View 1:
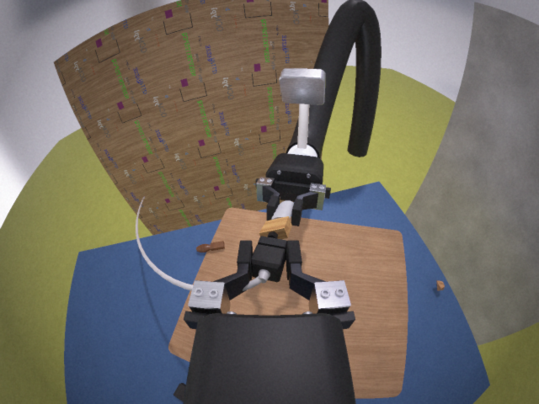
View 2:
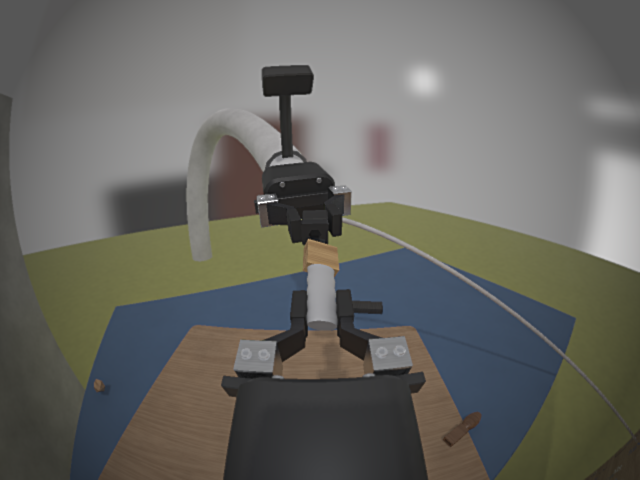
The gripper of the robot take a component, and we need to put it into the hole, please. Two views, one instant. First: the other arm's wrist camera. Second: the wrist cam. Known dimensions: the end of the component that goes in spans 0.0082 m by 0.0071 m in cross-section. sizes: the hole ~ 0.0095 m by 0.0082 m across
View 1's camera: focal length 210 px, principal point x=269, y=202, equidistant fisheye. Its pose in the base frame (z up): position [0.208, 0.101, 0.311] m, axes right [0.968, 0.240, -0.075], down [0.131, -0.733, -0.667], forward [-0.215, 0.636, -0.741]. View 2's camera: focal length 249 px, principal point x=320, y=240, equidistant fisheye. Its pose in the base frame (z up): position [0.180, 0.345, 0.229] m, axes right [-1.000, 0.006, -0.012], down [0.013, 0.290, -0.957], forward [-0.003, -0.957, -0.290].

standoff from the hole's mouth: 8.6 mm
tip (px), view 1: x=271, y=239

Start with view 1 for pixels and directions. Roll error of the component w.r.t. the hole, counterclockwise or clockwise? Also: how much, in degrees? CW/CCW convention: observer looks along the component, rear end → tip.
23° clockwise
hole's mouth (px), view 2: x=315, y=234

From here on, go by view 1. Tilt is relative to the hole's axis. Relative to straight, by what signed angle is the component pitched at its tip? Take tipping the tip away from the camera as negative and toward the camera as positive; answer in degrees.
+10°
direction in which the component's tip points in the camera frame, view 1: [-0.24, 0.37, -0.90]
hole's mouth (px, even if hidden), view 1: x=273, y=247
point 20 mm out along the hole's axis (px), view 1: x=279, y=229
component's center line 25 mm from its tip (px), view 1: x=278, y=223
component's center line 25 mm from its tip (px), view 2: x=320, y=269
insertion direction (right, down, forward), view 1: [-0.25, 0.53, -0.81]
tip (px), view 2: x=320, y=242
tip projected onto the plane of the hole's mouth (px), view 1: x=268, y=247

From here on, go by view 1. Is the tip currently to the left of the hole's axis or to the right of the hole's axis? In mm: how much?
3.4 mm left

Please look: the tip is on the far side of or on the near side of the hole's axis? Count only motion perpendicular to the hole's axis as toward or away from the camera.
far side

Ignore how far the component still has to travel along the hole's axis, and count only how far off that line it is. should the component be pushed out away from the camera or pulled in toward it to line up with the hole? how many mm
pulled in toward the camera, 1.7 mm
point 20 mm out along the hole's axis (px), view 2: x=314, y=250
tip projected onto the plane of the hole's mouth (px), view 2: x=320, y=235

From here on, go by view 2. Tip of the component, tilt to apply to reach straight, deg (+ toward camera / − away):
-10°

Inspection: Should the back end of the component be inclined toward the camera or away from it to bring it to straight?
The back end should be inclined 10° toward the camera.
